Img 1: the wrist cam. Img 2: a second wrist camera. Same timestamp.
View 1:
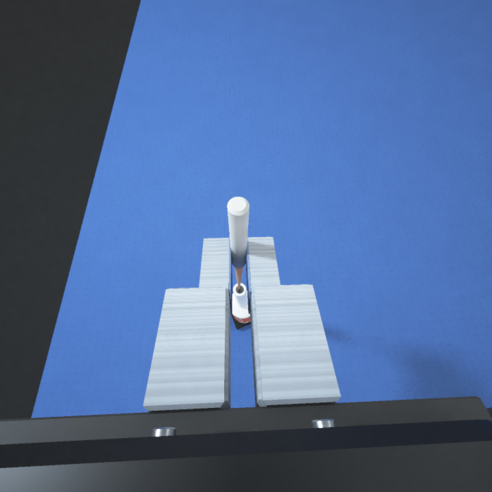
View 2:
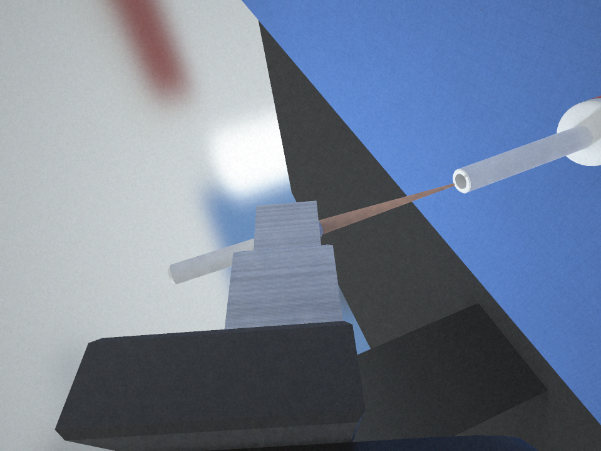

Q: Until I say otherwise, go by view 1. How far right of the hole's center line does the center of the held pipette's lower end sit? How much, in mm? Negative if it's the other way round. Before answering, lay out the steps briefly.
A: Leading end at [239, 288], hole at [239, 289]
Gap along the axis ≈ 2.9 mm
Pushed straight in, it lands at [239, 289]
Its miss has a component of 0.5 px left
Scale that way ≈ 1.41 px/mm
Offset = 0.5 / 1.41 = 0.4 mm
=> -0.4

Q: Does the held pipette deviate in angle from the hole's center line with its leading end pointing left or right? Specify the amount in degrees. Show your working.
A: Leading end at [239, 288]
50 mm back along its center line: [238, 265]
If it were straight, that would be at [234, 266]
The difference has a component of 4.6 px right
At about 1.96 px/mm, that's 4.6 / 1.96 = 2.3 mm
Its rear end leans asin(2.3 / 50) = 3° that way, so its leading end points left
=> Left, 3°

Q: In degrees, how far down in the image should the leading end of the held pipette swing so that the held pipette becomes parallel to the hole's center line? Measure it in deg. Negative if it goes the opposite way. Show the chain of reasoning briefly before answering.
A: Leading end at [239, 288]
50 mm back along its center line: [238, 265]
If it were straight, that would be at [234, 266]
The difference has a component of 1.2 px up in the image
At about 1.88 px/mm, that's 1.2 / 1.88 = 0.6 mm
Its rear end leans asin(0.6 / 50) = 1° that way, so its leading end points down in the image
=> -1
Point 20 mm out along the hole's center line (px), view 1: [238, 282]
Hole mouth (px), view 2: [460, 181]
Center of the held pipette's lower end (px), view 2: [453, 184]
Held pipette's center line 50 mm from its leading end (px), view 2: [330, 224]
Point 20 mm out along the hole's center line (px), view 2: [413, 198]
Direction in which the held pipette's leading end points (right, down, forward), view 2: [0.94, -0.30, 0.16]
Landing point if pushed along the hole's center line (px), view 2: [460, 182]
